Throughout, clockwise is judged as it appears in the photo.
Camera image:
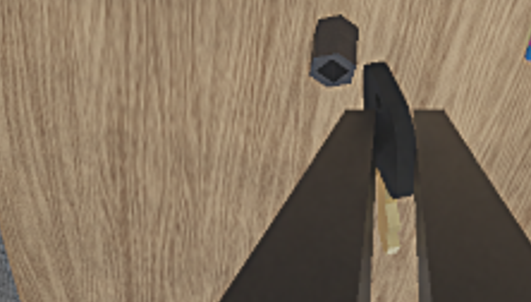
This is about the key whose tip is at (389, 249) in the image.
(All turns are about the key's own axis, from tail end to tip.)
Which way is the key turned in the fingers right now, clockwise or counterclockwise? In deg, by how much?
Counterclockwise, 17.3 degrees
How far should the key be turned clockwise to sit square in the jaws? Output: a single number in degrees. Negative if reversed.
17.3
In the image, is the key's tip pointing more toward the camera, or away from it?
Away
